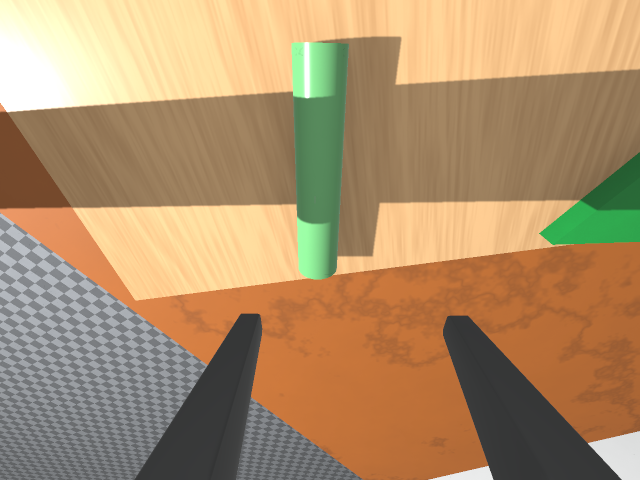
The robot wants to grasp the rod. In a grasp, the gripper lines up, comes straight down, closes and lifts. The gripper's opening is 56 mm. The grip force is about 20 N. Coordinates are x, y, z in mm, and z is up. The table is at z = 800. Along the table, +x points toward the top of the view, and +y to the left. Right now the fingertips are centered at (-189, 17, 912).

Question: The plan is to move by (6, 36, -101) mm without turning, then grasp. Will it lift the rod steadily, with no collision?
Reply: No.

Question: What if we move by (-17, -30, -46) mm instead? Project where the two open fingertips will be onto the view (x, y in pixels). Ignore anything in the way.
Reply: (345, 271) and (466, 272)

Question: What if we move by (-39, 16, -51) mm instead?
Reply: (255, 297) and (363, 298)
